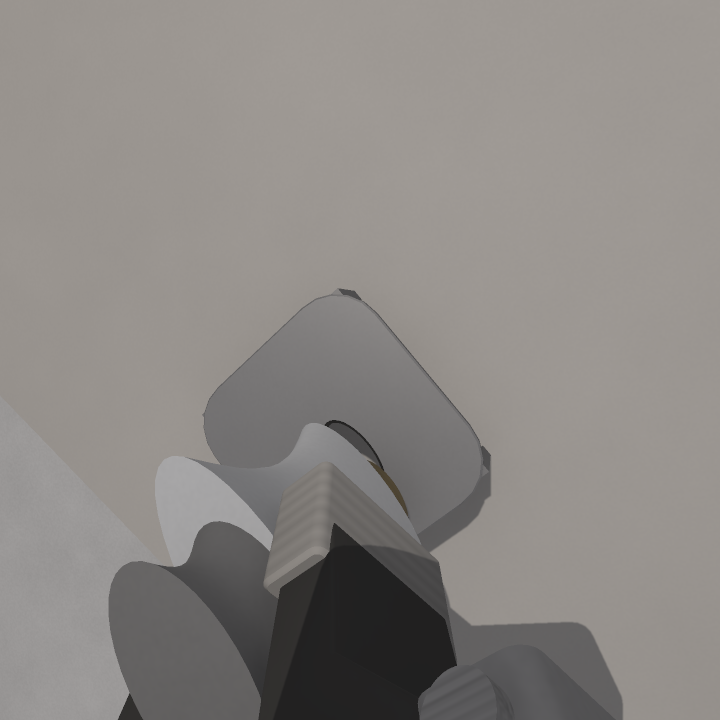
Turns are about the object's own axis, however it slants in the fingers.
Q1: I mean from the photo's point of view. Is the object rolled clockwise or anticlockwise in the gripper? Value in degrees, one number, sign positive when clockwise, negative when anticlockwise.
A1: 0
